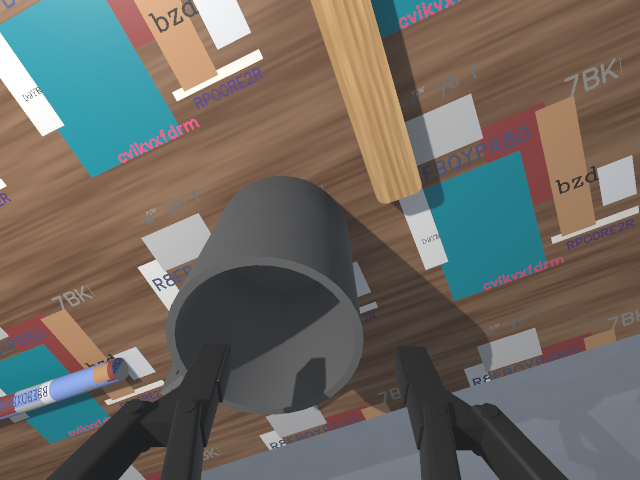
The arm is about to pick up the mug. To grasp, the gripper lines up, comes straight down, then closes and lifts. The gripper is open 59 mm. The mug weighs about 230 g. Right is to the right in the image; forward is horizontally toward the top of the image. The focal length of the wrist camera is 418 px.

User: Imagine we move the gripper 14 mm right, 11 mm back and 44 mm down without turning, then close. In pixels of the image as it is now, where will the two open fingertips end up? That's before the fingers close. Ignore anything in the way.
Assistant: [282, 309] and [408, 311]

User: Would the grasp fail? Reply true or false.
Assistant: false

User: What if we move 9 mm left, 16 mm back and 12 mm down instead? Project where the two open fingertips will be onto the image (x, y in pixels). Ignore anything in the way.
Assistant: [217, 366] and [364, 368]

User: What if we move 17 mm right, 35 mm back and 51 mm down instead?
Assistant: [290, 341] and [406, 342]

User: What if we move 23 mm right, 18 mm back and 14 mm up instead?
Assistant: [293, 421] and [461, 423]

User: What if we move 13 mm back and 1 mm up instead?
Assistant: [234, 385] and [392, 387]
